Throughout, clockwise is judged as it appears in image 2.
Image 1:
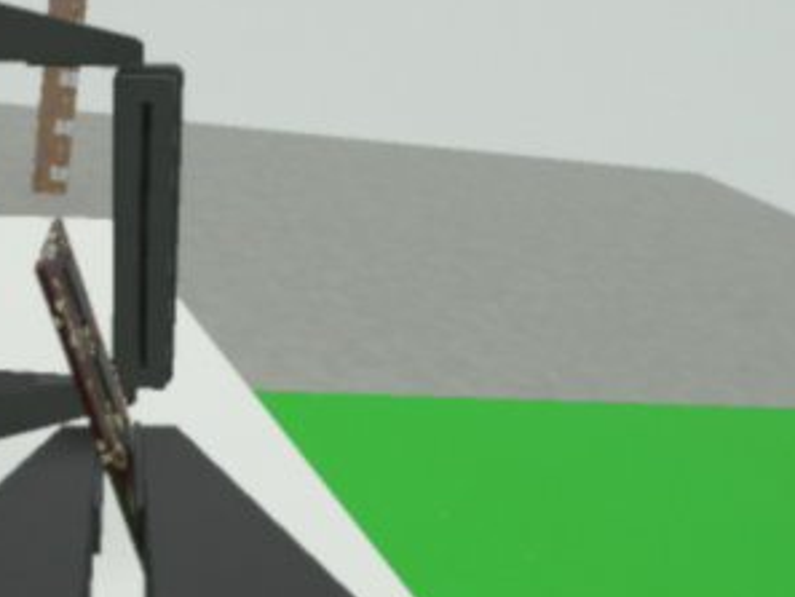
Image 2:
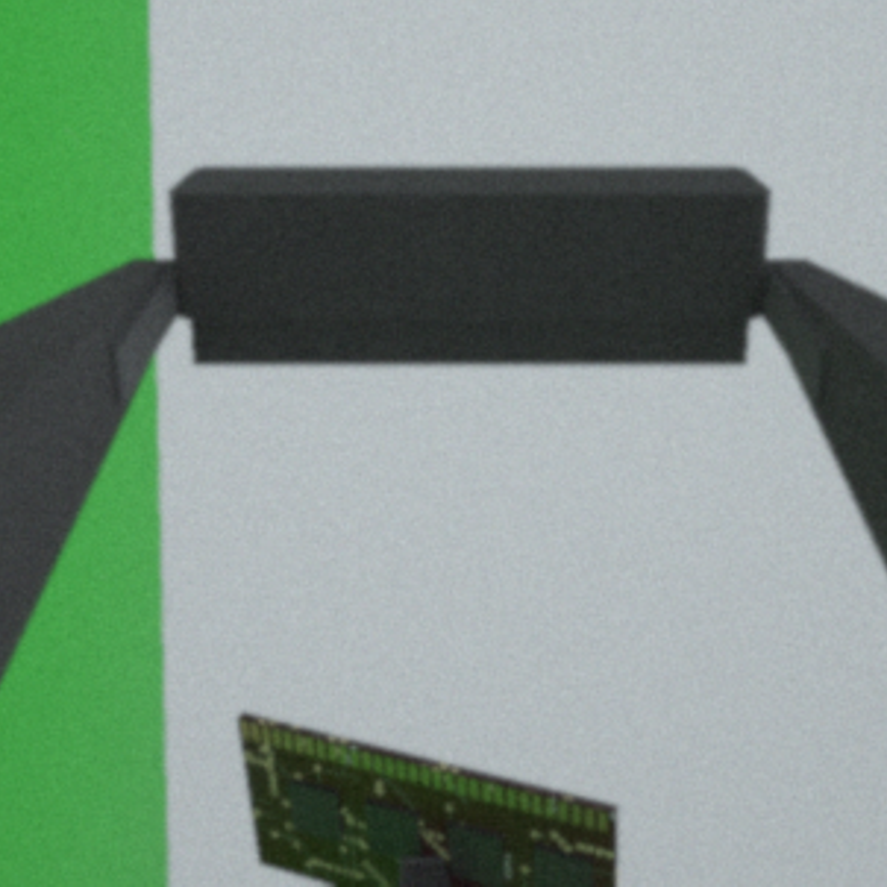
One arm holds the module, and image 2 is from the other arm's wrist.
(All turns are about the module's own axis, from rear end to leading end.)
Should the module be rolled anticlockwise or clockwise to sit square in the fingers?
anticlockwise
